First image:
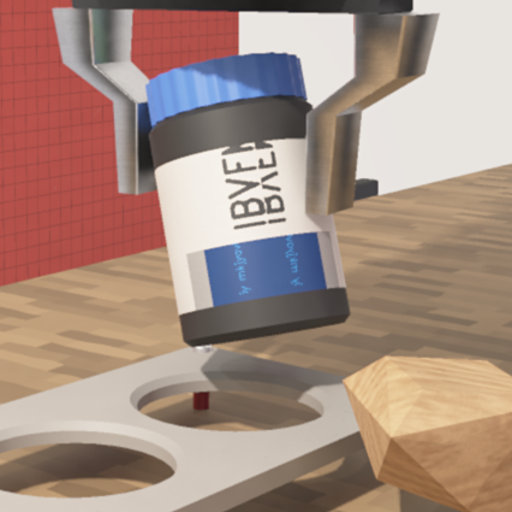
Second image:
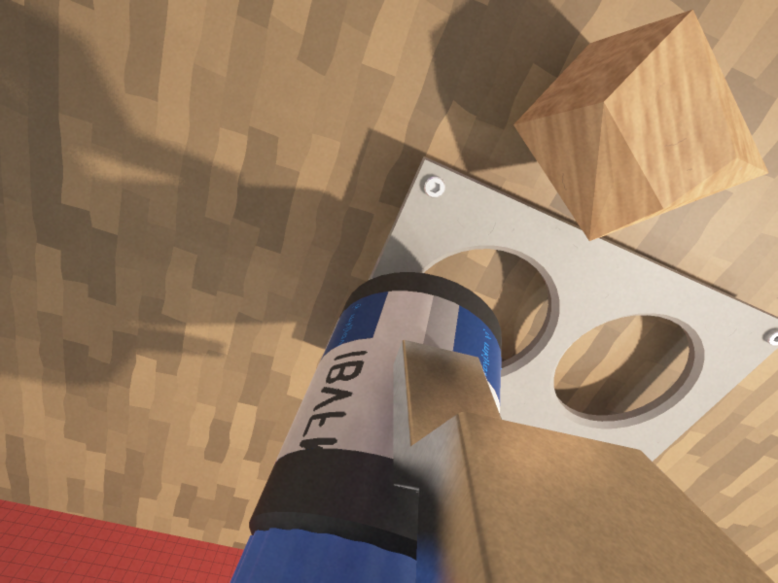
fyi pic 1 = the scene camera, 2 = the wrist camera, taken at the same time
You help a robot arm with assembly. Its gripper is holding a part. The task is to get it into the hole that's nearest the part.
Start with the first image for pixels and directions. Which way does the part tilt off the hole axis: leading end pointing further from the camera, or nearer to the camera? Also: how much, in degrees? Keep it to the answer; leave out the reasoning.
Nearer, 16°
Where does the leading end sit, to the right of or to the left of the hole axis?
Right
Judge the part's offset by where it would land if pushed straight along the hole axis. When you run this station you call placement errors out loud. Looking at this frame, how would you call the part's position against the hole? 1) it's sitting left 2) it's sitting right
2
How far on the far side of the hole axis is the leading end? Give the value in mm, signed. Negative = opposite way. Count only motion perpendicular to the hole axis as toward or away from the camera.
18.4
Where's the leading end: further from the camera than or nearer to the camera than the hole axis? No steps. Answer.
Further
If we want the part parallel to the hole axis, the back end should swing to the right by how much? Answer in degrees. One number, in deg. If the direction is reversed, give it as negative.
11
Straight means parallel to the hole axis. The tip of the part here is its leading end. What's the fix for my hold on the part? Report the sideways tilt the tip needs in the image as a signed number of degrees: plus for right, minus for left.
-11°
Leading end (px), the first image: (267, 335)
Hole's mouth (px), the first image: (230, 399)
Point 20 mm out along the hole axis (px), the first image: (231, 326)
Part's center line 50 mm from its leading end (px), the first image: (237, 160)
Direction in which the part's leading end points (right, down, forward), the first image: [0.16, 0.98, -0.12]
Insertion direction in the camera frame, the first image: [0.00, 0.99, 0.17]
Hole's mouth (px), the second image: (477, 320)
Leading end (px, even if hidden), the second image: (420, 328)
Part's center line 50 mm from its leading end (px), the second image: (380, 502)
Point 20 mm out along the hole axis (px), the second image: (490, 357)
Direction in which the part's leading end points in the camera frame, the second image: [0.22, -0.66, 0.72]
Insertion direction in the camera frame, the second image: [0.00, -0.48, 0.88]
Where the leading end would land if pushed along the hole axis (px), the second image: (418, 306)
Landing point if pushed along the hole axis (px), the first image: (267, 380)
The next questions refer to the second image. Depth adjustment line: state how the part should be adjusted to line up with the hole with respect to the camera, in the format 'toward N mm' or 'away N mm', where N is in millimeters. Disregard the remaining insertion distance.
away 10.4 mm
